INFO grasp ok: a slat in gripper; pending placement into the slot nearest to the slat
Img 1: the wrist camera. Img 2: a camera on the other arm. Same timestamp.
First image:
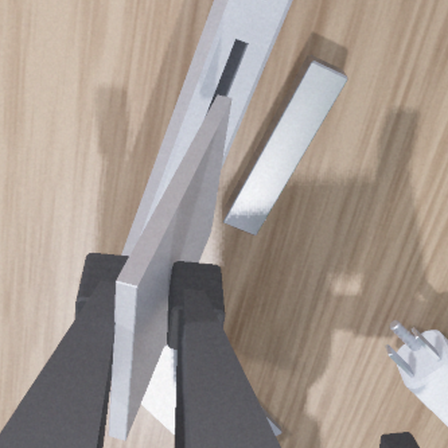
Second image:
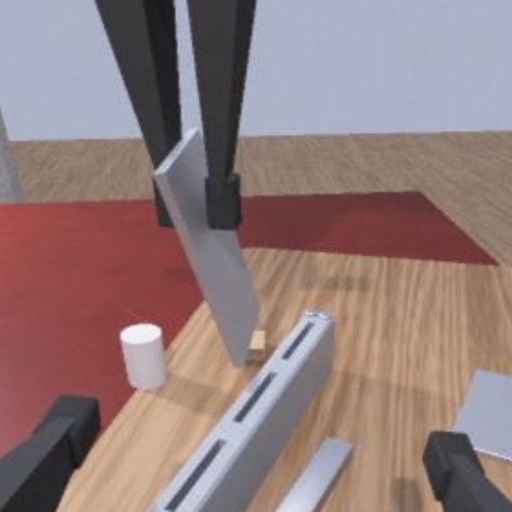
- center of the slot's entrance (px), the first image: [216, 107]
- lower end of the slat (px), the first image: [214, 167]
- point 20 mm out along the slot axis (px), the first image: [219, 132]
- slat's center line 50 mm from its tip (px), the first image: [159, 285]
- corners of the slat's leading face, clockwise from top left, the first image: [217, 94], [232, 97], [211, 231], [198, 228]
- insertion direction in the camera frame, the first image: [0.00, -0.53, 0.85]
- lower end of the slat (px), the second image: [248, 336]
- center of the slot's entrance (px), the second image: [256, 395]
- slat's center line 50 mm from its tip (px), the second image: [204, 220]
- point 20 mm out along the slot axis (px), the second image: [254, 356]
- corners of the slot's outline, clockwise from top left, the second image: [270, 371], [278, 373], [240, 423], [232, 420]
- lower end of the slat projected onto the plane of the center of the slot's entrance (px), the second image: [251, 401]
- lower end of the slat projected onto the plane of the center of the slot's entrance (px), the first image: [210, 122]
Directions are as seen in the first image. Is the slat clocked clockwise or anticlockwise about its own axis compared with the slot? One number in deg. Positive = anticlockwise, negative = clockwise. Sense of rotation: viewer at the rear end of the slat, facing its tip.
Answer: +13
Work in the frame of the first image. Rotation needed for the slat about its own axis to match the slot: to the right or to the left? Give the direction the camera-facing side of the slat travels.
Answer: right
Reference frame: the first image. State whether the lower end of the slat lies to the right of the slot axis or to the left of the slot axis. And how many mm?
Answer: left, 2.2 mm
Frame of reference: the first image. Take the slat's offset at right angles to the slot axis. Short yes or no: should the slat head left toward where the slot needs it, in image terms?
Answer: No
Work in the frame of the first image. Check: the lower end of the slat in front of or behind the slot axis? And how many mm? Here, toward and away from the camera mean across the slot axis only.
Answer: behind, 4.6 mm
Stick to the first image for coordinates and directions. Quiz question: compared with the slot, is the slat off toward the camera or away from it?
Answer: Away from it
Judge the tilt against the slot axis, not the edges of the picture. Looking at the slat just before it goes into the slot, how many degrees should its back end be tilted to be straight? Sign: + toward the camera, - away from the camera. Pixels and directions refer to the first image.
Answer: +4°
